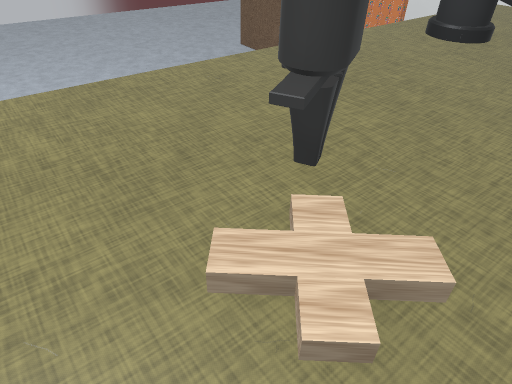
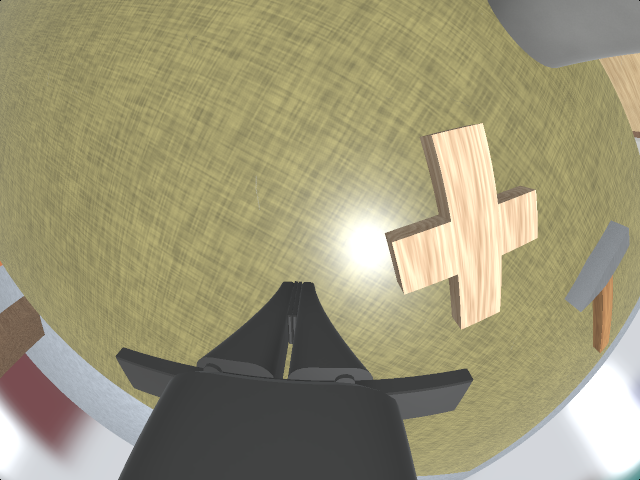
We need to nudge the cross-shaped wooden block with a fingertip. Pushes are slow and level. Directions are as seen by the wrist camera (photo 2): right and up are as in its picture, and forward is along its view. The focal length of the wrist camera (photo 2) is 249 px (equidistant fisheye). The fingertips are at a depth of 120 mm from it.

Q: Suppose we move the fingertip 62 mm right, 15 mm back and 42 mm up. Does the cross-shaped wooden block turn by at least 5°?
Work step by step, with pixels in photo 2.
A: The push goes from (298, 294) to (433, 205).
In photo 2, it goes mostly right.
The center of mass is at (472, 235).
The push's line passes above the center of mass.
Pushing right, above the center of mass, turns it clockwise.
Answer: Yes
